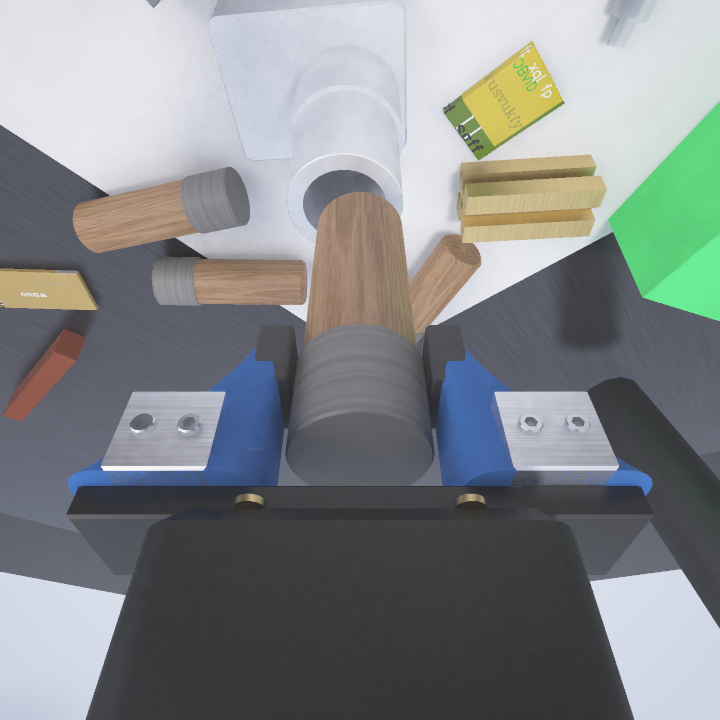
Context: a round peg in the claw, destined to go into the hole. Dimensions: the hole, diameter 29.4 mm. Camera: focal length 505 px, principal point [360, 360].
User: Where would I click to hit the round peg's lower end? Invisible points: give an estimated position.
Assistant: [359, 229]

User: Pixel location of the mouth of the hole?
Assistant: [344, 207]

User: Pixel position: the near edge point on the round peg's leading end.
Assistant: [360, 194]

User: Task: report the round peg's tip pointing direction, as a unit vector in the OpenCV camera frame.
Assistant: [0.00, -0.70, 0.72]

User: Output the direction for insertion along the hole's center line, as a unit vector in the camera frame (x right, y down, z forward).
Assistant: [0.00, -0.81, 0.59]

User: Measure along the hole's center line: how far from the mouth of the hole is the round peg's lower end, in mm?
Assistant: 12.3 mm

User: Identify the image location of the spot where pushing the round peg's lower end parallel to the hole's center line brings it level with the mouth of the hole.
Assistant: [360, 206]

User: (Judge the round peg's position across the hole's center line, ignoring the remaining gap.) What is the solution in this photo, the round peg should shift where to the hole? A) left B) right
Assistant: A

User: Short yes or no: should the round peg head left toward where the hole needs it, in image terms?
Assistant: Yes

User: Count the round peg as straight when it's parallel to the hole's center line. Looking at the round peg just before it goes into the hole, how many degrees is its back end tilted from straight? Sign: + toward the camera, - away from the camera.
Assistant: +10.0°

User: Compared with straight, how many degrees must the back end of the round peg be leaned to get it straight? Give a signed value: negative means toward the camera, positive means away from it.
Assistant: +10.0°
